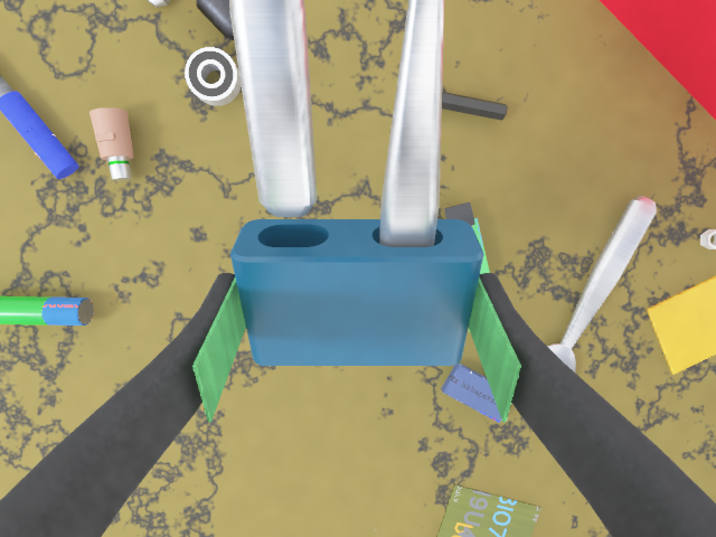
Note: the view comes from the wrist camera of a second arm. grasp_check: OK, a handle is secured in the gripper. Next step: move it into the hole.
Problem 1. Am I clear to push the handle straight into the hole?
Yes. It's lined up and straight, so guide it straight in.
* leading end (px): [289, 213]
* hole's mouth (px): [293, 235]
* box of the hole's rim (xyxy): [257, 224, 328, 247]
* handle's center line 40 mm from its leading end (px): [271, 42]
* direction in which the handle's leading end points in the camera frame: [0.00, 0.81, 0.58]
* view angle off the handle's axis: 62.2°
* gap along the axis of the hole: 6.7 mm
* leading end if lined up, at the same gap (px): [291, 213]
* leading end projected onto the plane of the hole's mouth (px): [292, 234]
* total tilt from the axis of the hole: 0.2°
